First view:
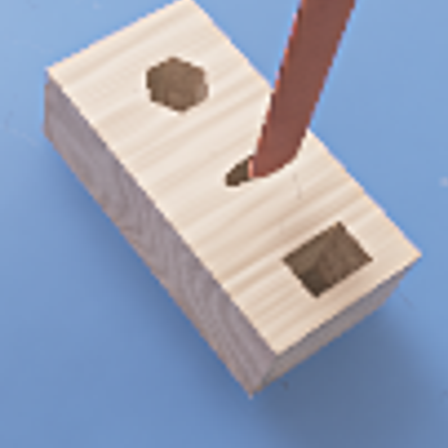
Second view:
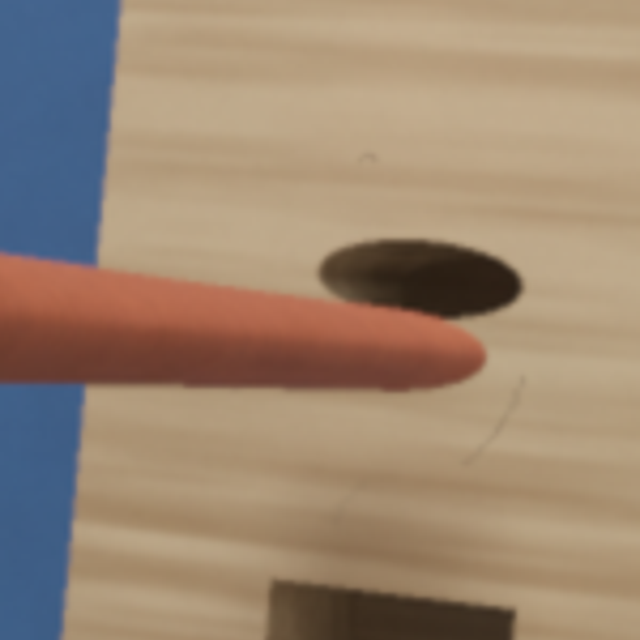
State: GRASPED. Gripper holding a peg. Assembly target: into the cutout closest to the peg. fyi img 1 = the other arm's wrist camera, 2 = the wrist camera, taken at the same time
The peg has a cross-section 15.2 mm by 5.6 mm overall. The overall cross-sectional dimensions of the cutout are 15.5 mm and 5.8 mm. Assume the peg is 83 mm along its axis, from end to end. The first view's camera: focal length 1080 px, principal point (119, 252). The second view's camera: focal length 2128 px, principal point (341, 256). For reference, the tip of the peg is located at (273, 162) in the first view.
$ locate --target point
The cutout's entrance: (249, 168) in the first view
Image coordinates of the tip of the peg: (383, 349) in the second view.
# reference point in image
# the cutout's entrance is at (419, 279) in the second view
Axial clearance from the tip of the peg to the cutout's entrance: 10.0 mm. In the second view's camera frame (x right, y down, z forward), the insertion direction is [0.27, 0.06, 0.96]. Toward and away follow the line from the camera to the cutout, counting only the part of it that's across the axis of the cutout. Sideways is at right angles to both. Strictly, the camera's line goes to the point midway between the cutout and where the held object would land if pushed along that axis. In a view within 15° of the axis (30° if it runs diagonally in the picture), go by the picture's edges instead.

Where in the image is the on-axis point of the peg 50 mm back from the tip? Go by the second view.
(43, 322)

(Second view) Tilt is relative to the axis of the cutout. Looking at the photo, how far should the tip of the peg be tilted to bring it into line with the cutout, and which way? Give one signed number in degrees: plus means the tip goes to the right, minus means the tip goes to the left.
-4°

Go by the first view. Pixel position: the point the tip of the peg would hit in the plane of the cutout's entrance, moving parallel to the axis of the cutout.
(264, 184)

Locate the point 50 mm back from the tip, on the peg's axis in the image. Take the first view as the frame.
(318, 31)

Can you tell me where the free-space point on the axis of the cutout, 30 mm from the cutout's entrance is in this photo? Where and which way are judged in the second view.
(300, 255)

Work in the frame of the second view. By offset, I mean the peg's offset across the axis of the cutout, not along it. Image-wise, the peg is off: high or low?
Low

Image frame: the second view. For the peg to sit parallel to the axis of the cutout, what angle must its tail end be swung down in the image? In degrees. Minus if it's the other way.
+1

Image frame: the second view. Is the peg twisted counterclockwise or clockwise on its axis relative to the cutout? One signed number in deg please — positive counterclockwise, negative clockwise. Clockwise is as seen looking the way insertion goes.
+1

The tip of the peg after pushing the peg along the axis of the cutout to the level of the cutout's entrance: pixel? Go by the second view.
(417, 351)

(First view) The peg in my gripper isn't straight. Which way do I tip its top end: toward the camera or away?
Away from the camera.

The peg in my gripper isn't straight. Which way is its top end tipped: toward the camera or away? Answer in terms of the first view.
Toward the camera.

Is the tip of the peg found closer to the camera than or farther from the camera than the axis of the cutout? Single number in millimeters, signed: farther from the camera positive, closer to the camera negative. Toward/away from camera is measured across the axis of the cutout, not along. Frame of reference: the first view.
-2

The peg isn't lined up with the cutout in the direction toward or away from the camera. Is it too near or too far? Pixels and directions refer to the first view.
Too near
